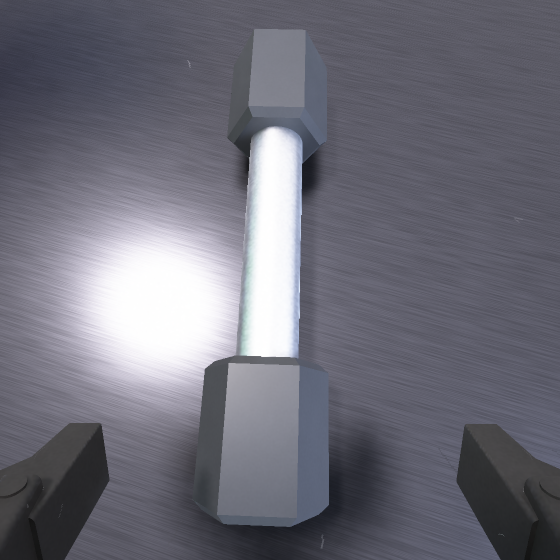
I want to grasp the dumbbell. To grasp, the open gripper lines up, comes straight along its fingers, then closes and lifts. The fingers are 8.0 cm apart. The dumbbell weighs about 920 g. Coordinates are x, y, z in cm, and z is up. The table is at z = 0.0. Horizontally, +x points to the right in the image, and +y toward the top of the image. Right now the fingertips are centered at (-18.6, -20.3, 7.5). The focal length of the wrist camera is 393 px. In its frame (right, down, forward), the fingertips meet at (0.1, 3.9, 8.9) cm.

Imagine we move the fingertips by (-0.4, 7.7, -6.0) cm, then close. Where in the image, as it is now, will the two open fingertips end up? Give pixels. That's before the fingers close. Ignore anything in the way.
(179, 247) and (364, 247)

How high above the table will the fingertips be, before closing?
1.5 cm

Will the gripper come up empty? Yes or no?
No

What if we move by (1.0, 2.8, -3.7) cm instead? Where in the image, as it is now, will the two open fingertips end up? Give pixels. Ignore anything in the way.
(193, 352) and (431, 352)

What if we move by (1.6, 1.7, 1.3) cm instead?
(166, 367) and (550, 368)

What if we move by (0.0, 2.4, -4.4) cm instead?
(169, 366) and (395, 367)
